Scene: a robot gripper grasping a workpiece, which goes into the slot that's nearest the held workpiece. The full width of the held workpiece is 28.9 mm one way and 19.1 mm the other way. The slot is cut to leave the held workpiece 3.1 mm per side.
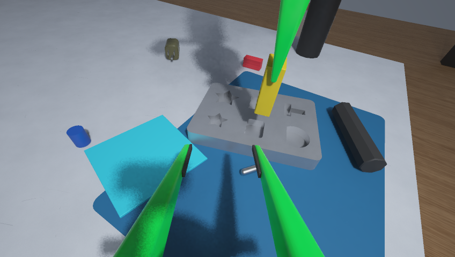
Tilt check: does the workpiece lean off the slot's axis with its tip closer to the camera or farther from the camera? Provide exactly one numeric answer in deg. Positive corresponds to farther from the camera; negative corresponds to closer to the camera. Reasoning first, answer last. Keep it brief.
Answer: Tip at (262, 108)
30 mm back along its center line: (268, 88)
If it were straight, that would be at (267, 87)
The difference has a component of 0.4 px closer to the camera
At about 0.46 px/mm, that's 0.4 / 0.46 = 0.9 mm
Its rear end leans asin(0.9 / 30) = 2° that way, so its tip points farther from the camera
=> 2
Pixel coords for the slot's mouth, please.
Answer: (254, 127)
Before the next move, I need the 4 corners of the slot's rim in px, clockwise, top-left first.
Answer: (248, 118), (265, 121), (262, 138), (243, 134)
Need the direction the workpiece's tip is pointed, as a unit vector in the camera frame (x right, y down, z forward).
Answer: [-0.10, 0.68, 0.73]
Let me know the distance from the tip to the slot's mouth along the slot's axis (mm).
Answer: 38.7
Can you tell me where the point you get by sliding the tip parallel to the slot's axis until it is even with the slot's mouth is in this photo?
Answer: (257, 129)
